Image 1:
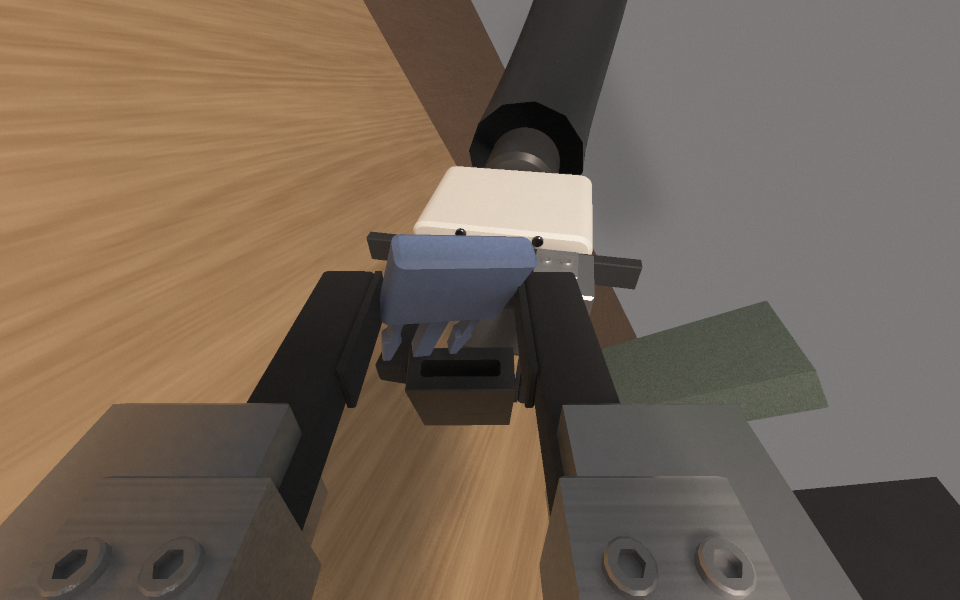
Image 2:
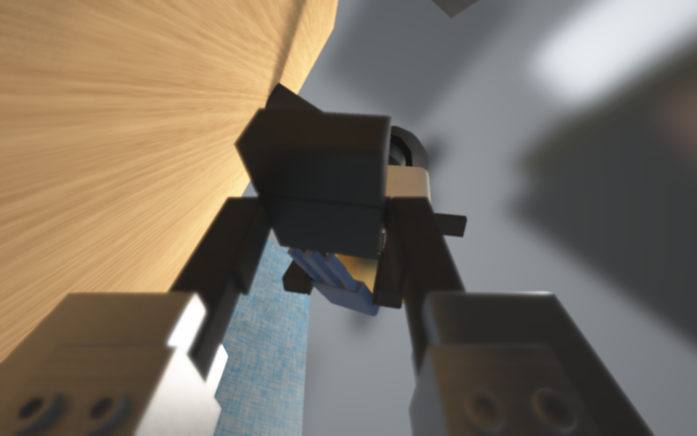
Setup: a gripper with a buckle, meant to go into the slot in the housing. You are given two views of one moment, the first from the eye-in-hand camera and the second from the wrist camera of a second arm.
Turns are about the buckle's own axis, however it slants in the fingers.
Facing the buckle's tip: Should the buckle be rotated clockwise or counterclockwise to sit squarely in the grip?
Counterclockwise
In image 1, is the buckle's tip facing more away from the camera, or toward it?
Away
